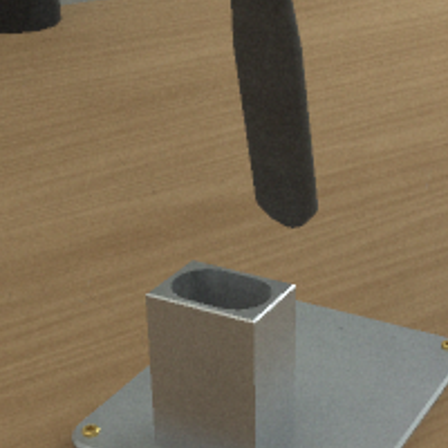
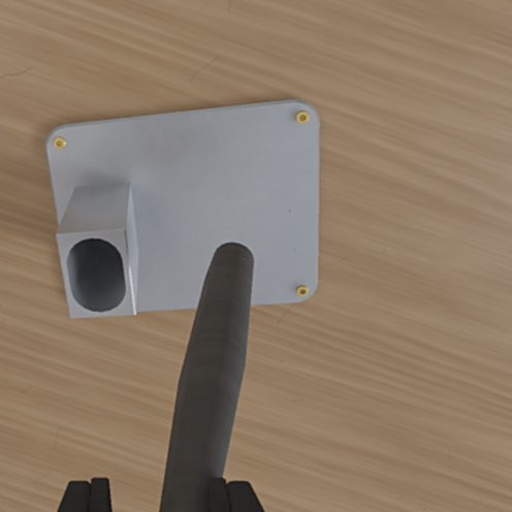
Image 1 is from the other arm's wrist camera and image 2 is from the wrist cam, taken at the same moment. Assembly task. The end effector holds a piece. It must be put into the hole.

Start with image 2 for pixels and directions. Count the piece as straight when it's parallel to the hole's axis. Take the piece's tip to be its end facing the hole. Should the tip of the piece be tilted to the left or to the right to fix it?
The tip should be tilted to the left.

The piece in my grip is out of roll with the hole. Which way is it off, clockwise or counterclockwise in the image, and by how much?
Clockwise, by 20.8°.

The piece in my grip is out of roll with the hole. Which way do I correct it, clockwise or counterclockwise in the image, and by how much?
Counterclockwise, by 20.8°.

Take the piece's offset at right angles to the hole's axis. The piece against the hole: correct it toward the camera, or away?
away

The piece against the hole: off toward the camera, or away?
toward the camera
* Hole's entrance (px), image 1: (221, 288)
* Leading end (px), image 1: (288, 217)
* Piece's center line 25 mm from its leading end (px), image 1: (276, 124)
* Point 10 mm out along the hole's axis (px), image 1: (220, 245)
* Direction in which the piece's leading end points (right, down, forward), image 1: [0.08, 0.75, 0.65]
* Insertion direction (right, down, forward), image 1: [-0.02, 0.87, 0.50]
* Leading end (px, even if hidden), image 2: (229, 265)
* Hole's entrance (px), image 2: (96, 276)
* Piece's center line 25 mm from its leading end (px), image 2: (220, 319)
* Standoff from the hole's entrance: 3 mm
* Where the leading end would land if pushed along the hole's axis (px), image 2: (228, 260)
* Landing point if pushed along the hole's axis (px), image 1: (288, 227)

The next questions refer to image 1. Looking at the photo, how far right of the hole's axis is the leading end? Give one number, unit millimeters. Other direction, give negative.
15
